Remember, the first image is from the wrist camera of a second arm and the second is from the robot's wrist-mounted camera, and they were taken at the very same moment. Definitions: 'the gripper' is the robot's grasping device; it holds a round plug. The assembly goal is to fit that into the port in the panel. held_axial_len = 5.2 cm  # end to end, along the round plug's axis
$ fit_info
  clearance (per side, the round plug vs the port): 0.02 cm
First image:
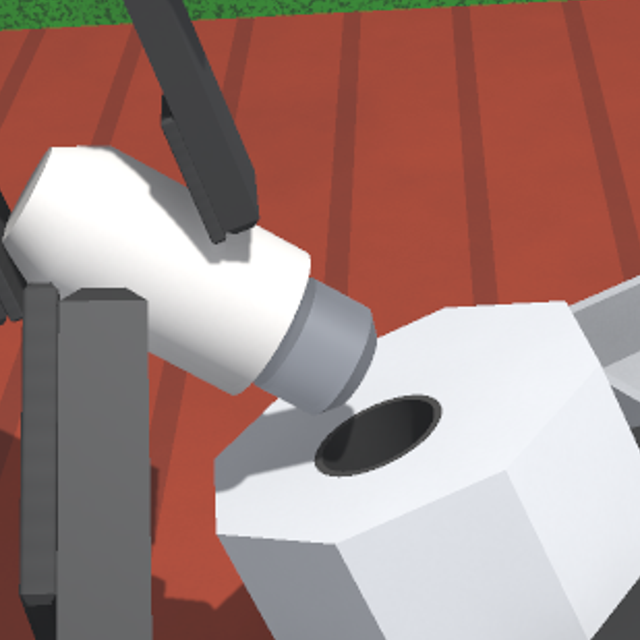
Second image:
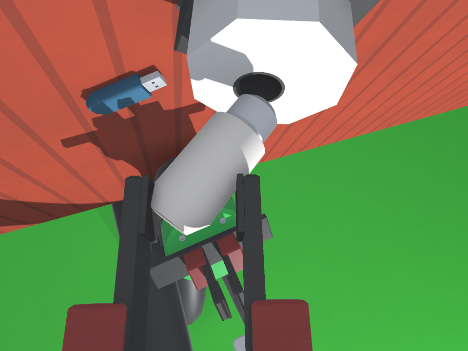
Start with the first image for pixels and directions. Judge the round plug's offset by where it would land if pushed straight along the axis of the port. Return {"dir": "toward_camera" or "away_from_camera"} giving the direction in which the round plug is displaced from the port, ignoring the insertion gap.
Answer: {"dir": "away_from_camera"}
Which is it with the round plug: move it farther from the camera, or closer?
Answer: Move it closer to the camera, 2.2 mm.
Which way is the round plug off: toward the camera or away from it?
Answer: Away from the camera, 2.2 mm.
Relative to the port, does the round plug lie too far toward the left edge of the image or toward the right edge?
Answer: It lies too far toward the right edge.
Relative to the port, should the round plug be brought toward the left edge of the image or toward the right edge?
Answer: It should be brought toward the left edge.
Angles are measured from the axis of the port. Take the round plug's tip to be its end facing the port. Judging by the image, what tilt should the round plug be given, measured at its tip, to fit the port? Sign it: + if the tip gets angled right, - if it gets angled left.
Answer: -33.5°
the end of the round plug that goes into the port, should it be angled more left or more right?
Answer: left
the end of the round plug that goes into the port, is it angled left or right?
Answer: right
